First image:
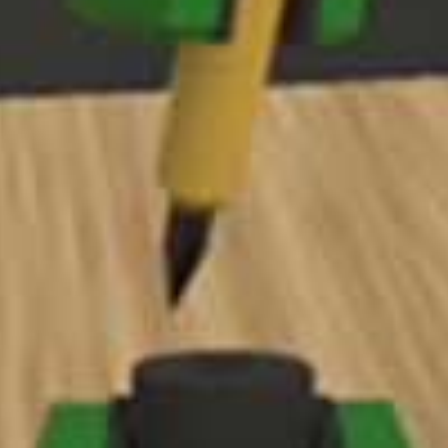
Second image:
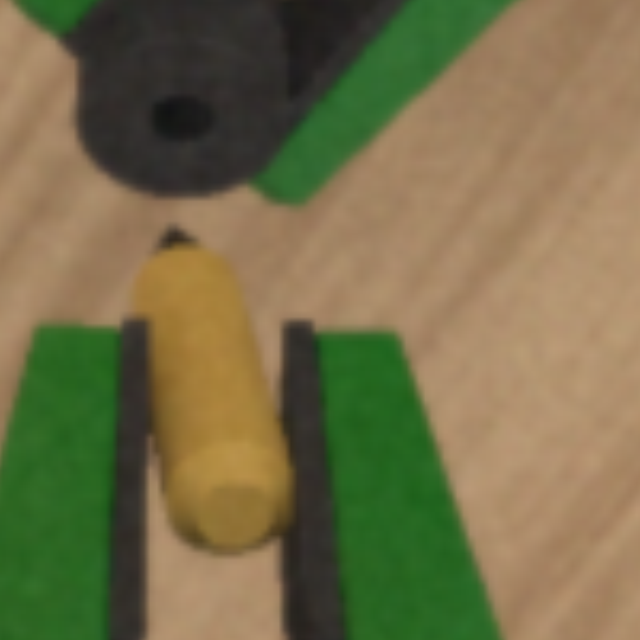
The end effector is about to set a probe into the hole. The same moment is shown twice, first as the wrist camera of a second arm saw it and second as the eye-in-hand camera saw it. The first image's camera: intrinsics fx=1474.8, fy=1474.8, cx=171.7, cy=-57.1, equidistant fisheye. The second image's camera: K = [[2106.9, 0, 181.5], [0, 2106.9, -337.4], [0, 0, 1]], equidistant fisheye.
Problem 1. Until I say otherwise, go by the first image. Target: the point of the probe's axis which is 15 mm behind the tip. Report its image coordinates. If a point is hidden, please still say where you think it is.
(198, 181)

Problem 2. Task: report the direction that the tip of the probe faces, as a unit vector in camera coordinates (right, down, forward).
[-0.18, 0.96, 0.22]

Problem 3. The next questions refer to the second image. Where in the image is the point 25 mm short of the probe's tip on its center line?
(198, 350)

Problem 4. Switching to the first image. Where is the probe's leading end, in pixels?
(172, 309)

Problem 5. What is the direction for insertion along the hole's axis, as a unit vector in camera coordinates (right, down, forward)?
[0.00, 1.00, -0.09]

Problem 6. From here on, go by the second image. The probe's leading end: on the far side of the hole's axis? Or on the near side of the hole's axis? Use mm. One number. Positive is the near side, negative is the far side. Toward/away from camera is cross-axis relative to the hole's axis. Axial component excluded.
-8.2

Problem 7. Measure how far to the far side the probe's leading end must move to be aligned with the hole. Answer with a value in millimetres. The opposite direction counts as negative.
-8.2

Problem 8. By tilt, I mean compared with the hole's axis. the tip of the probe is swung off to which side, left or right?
left

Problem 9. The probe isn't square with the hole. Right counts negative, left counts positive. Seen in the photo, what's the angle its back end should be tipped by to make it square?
5°

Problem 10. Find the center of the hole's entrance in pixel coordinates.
(182, 123)

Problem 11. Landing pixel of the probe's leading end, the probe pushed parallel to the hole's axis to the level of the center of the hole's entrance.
(171, 192)

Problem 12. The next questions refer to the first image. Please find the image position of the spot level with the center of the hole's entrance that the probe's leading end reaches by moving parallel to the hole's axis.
(172, 354)

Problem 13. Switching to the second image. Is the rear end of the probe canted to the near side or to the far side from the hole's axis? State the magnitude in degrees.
near side, 20°

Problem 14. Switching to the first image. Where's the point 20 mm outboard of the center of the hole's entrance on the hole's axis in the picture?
(222, 170)

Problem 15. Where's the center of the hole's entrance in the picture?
(222, 365)

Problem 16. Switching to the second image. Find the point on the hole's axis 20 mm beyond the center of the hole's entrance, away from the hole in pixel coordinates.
(180, 281)

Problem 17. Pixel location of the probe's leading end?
(171, 228)
